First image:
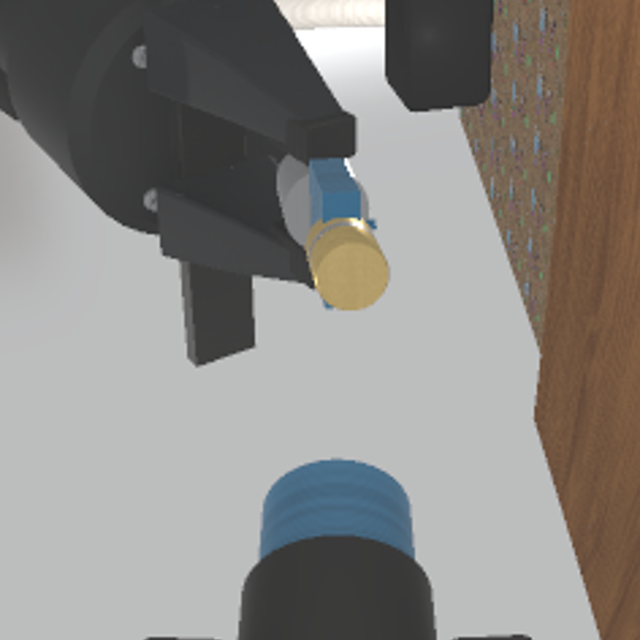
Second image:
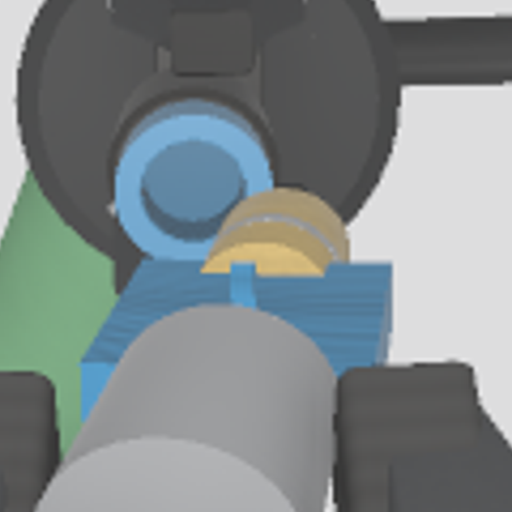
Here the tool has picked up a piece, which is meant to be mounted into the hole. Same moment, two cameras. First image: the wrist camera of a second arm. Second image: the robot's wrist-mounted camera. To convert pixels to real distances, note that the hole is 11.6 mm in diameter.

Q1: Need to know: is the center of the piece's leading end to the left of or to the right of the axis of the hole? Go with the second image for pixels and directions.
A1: right
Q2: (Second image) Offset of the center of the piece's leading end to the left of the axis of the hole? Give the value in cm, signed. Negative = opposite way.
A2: -0.76
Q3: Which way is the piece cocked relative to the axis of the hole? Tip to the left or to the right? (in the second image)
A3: right
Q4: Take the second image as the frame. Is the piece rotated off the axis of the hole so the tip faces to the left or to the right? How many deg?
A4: right, 10°
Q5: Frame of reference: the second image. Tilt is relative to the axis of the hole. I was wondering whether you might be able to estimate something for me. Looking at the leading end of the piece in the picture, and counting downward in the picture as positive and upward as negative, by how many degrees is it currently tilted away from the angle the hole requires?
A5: -7°
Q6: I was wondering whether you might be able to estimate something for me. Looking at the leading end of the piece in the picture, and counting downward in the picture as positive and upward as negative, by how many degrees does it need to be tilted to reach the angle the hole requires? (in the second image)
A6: +7°
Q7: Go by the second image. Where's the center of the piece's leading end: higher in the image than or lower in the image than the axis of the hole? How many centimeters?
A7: higher, 0.27 cm
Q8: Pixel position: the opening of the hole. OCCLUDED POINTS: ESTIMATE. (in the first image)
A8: [336, 514]
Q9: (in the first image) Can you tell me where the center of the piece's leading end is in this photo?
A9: [352, 277]
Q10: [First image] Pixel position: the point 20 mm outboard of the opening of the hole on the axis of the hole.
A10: [336, 413]
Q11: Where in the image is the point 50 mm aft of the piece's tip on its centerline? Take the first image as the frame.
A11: [317, 187]
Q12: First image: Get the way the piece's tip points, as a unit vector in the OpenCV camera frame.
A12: [0.11, 0.18, -0.98]
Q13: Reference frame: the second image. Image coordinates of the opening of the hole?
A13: [193, 191]
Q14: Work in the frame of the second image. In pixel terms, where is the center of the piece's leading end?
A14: [284, 248]
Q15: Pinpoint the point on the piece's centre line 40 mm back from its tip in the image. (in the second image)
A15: [211, 446]
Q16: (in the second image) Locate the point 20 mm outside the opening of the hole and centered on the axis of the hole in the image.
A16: [194, 226]
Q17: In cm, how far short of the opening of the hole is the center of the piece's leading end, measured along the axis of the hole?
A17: 4.34 cm
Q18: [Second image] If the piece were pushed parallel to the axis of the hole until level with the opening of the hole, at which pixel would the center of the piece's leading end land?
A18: [262, 167]
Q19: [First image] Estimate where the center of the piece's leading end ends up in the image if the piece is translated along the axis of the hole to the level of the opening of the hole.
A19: [359, 466]
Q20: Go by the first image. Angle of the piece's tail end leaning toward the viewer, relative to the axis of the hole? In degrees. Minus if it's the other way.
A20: -10
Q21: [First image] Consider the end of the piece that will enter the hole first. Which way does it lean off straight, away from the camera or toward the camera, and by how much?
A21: Toward the camera, 10°
